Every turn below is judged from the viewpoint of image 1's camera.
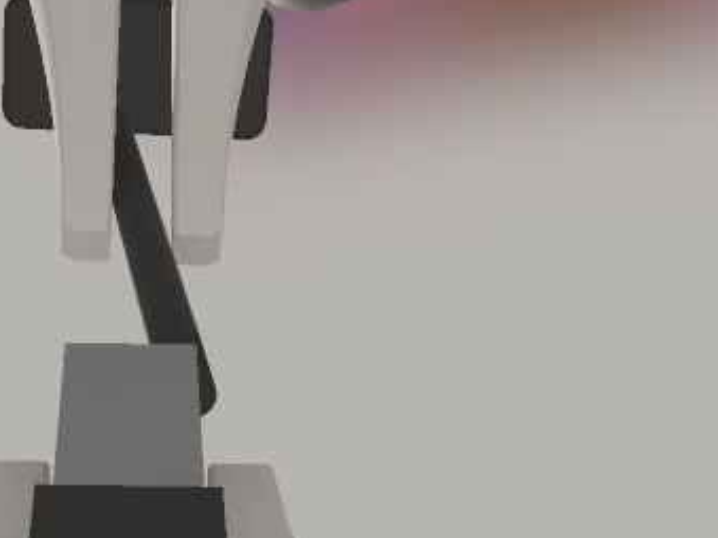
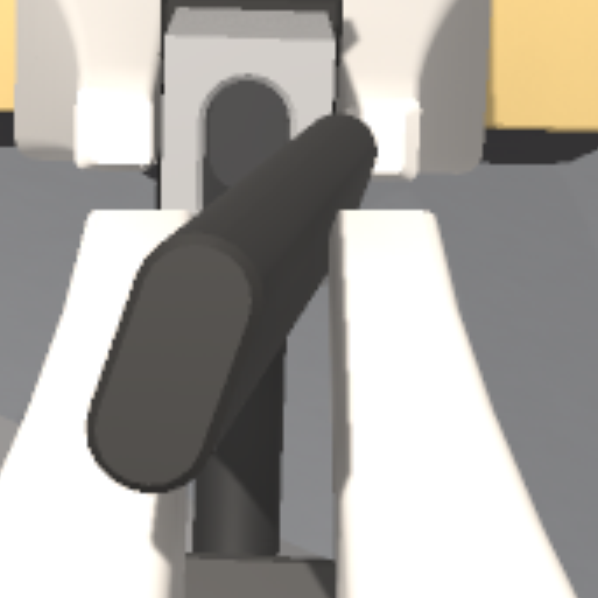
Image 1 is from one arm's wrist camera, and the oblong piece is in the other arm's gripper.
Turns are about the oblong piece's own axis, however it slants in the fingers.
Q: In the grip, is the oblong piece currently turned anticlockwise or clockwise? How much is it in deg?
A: Anticlockwise, 20°
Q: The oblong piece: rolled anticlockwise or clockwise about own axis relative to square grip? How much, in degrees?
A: Anticlockwise, 20°
